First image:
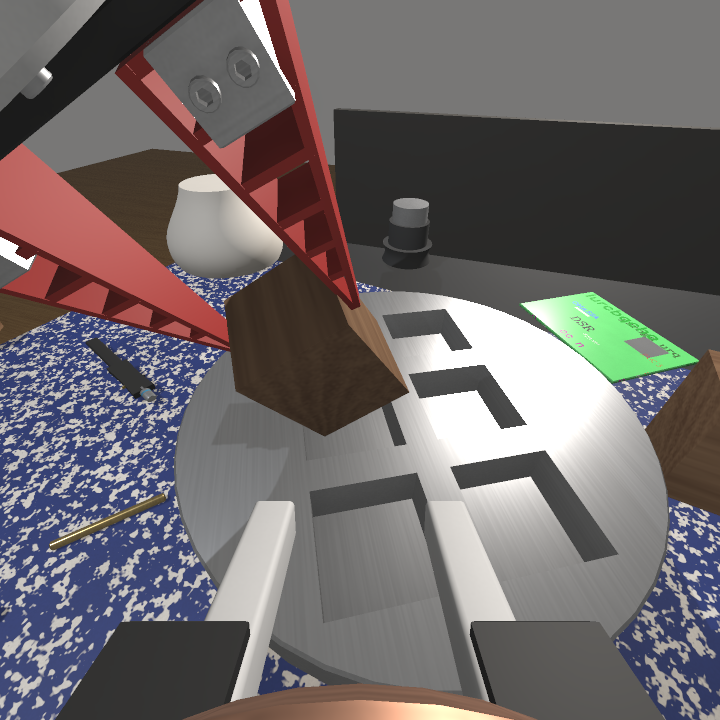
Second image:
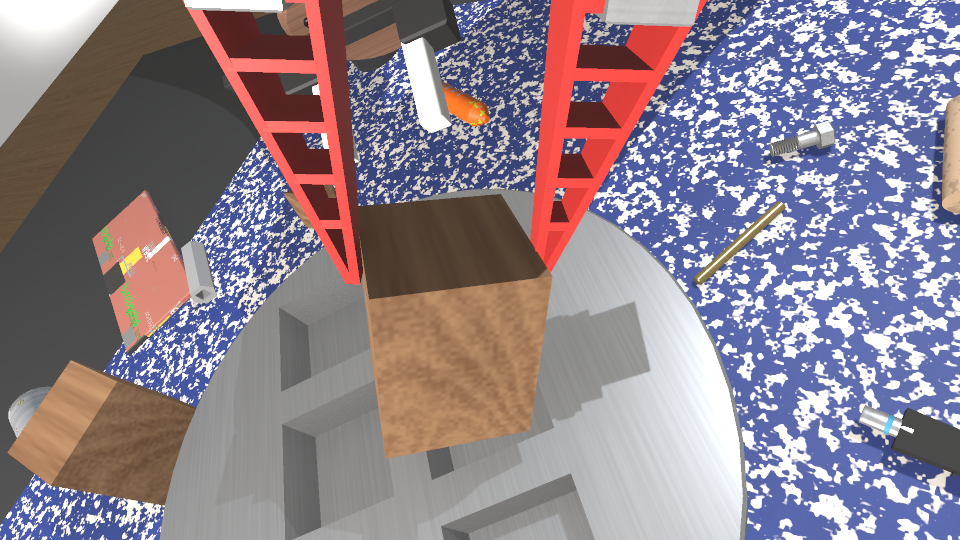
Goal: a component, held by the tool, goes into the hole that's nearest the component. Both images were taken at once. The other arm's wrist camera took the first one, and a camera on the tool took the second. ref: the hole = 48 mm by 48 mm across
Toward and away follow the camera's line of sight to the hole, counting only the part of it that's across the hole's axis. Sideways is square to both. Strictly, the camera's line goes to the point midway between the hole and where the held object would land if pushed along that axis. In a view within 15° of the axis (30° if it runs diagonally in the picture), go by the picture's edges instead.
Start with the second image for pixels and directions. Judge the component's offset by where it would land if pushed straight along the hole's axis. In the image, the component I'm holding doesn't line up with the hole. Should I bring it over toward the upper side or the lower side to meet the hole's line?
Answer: upper
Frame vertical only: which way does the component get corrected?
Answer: Toward the top
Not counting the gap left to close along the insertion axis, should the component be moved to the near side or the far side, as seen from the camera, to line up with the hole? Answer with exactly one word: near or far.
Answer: far
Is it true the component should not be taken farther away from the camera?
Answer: No
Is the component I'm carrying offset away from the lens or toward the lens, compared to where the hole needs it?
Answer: It's offset toward the lens.
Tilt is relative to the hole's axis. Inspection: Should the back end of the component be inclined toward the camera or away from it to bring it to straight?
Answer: The back end should be inclined 5° away from the camera.
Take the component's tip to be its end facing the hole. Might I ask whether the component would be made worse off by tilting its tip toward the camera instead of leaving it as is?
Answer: No
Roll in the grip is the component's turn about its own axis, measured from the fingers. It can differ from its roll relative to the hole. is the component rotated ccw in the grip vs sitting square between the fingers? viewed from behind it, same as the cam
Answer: yes
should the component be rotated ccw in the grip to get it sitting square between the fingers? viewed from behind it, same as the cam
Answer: no
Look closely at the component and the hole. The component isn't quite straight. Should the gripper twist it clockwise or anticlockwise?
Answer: clockwise
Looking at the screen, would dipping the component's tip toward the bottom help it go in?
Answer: No
